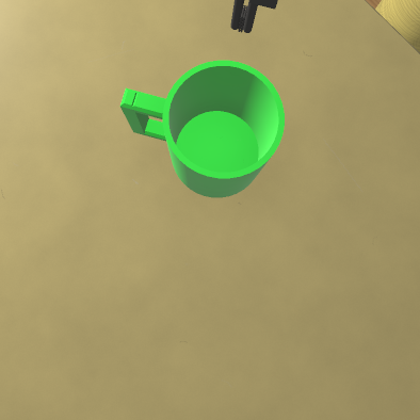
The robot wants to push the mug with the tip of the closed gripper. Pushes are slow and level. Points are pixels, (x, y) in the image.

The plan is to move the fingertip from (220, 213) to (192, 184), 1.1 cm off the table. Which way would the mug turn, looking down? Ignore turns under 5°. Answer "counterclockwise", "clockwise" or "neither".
clockwise
